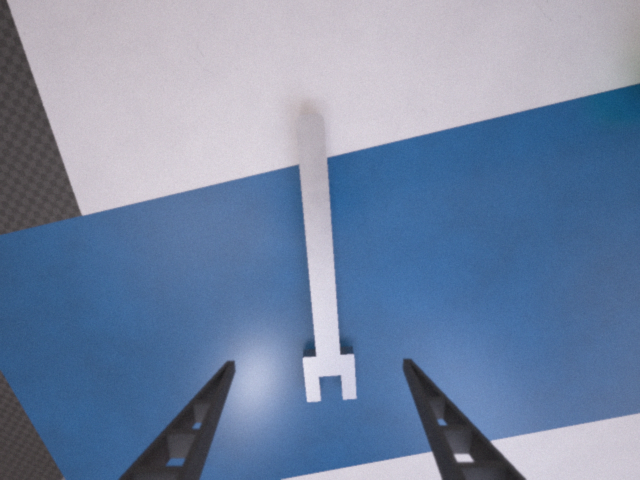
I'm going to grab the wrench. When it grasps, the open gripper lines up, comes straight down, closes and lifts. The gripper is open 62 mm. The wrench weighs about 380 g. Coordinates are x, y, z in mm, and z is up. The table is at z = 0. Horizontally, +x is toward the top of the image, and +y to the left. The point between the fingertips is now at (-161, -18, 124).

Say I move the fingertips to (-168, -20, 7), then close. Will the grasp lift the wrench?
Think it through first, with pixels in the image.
Open fingertips: (279, 268) and (364, 267)
Their height above the table: 7 mm
Way in: clear.
The fingers overlap it by 4 mm from their tips.
Width at the pads: 18 mm
Once gripped, the pads press on it head-on.
Weight: about 380 g
Center of mass: (322, 285), 14 mm horizontally from the middle of where it's gripped
The pads can hold that.
Answer: Yes

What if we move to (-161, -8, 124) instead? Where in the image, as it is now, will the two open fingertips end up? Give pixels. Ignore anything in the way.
(209, 365) and (377, 363)

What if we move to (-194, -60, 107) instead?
(344, 402) and (480, 400)

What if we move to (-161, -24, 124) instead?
(251, 365) and (418, 363)

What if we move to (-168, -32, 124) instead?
(273, 380) and (438, 378)
